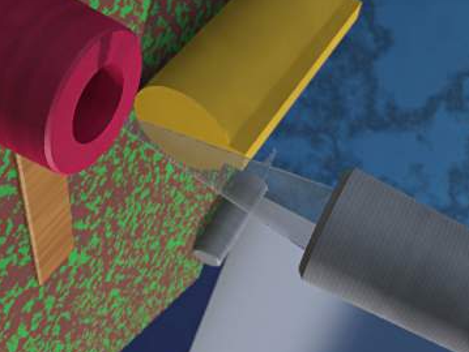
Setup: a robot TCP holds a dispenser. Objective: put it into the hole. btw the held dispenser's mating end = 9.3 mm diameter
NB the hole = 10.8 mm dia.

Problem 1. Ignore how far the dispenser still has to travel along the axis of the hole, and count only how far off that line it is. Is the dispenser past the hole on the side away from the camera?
No
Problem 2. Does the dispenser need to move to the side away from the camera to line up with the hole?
Yes
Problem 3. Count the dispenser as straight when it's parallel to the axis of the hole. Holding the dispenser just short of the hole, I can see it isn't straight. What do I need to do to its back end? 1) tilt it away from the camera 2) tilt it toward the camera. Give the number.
2
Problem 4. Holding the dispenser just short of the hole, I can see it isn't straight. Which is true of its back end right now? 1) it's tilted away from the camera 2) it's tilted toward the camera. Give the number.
1
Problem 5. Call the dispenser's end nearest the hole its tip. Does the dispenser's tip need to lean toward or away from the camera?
It needs to lean away from the camera.
